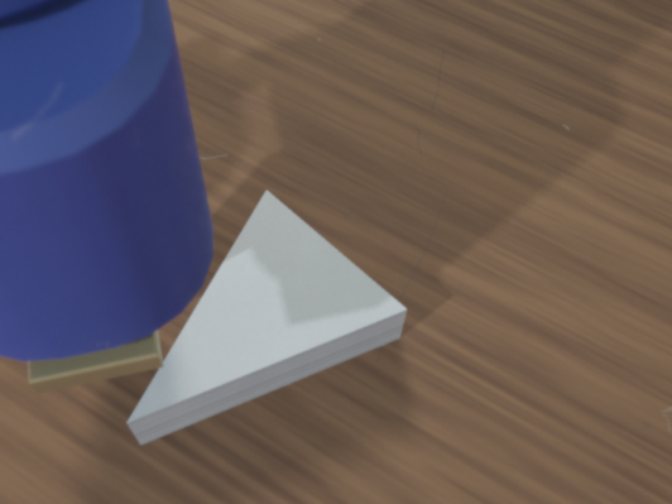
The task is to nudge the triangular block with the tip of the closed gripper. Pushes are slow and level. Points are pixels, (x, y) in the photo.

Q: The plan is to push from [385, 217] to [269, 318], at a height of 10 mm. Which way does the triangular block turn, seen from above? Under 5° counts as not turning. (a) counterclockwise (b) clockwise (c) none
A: c
